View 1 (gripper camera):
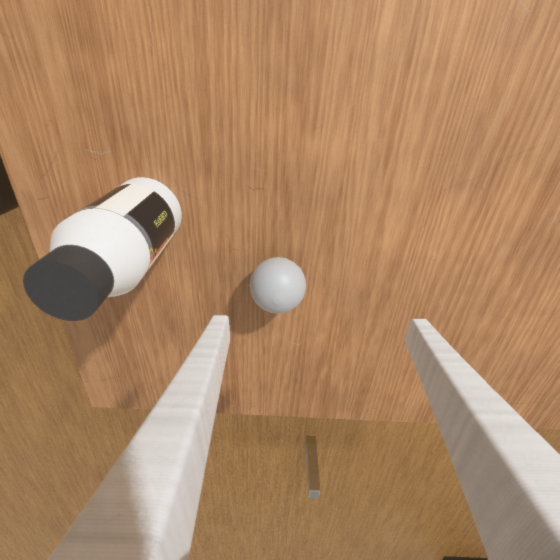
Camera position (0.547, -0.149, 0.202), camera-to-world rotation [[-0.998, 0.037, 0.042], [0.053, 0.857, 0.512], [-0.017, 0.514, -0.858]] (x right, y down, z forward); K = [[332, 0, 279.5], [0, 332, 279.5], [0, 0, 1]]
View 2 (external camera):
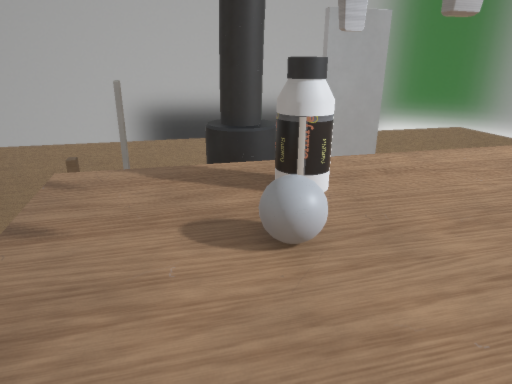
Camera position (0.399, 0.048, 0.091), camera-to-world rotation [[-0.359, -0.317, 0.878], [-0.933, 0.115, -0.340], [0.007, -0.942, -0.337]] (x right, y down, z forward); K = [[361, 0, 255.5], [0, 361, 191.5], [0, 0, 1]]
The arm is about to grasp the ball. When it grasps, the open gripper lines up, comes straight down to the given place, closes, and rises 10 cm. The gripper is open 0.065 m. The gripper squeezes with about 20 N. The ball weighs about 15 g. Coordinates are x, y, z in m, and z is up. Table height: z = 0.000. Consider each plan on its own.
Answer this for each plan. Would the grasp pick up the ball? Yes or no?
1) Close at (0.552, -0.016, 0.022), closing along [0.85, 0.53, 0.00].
No
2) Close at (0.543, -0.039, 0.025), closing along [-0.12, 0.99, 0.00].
No
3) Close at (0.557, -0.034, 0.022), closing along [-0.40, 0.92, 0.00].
Yes
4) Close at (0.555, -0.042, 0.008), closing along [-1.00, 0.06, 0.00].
Yes
